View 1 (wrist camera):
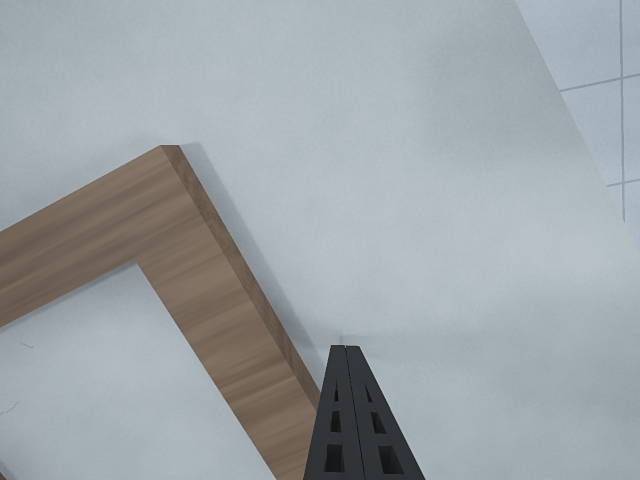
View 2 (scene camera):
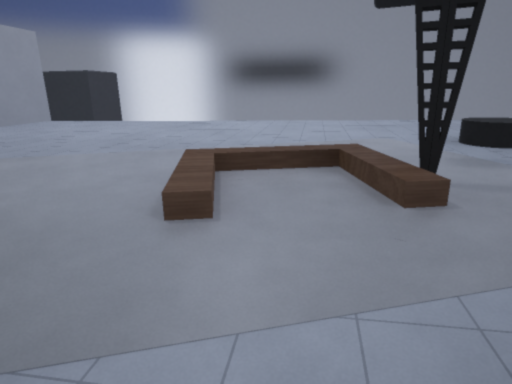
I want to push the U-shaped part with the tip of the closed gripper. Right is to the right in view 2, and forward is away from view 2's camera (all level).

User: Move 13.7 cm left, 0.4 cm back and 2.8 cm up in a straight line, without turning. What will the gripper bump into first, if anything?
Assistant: The U-shaped part
